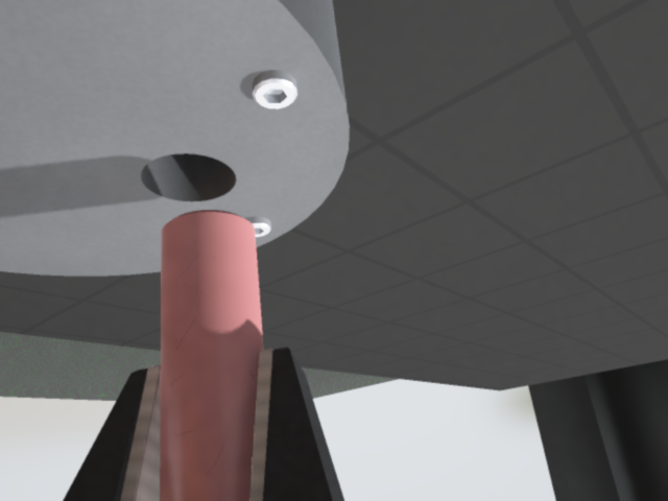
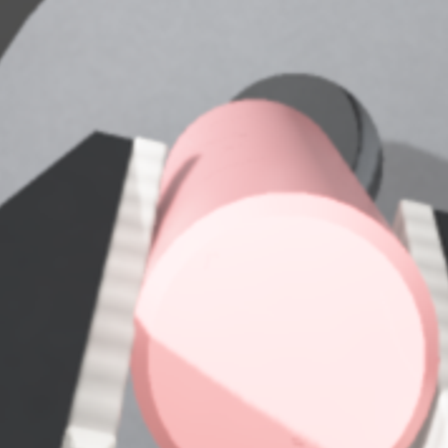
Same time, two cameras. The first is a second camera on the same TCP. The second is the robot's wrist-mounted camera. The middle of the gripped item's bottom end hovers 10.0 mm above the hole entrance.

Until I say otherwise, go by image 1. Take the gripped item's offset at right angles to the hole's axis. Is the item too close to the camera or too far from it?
Too close
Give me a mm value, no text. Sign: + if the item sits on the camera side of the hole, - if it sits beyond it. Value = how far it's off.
3
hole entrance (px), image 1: [189, 179]
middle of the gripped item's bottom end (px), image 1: [208, 228]
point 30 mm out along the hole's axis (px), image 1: [187, 367]
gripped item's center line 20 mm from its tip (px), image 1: [213, 362]
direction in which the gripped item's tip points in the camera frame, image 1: [-0.13, -0.91, 0.40]
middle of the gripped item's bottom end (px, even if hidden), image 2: [253, 191]
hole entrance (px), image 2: [294, 163]
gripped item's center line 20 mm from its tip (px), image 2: [265, 251]
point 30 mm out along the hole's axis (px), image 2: [341, 247]
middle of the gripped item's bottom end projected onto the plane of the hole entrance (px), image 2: [245, 168]
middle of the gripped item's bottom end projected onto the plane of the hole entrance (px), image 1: [208, 170]
